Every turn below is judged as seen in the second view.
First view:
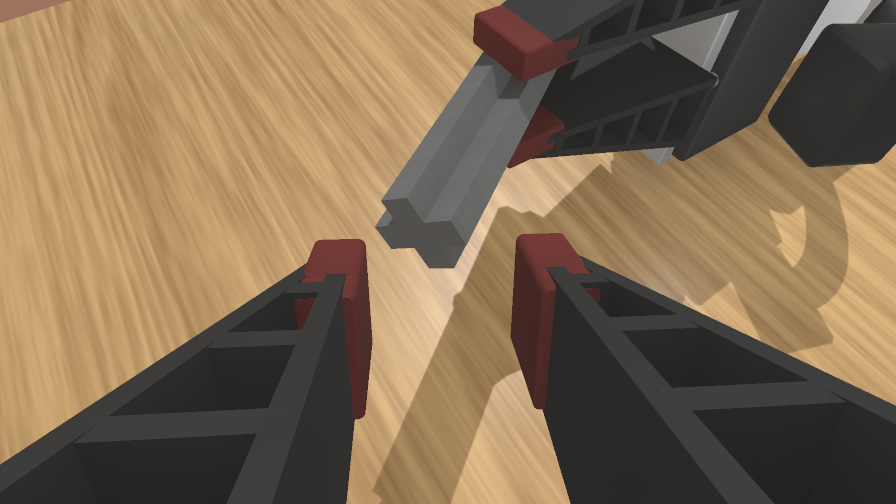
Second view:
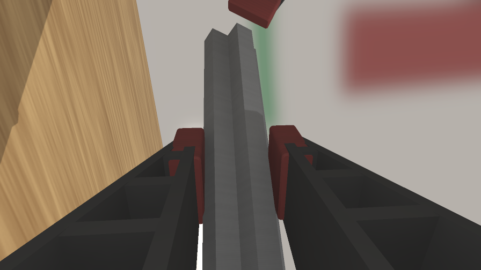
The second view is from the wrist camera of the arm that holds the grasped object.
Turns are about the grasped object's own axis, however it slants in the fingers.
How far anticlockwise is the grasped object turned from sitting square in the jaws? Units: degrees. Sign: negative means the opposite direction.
-31
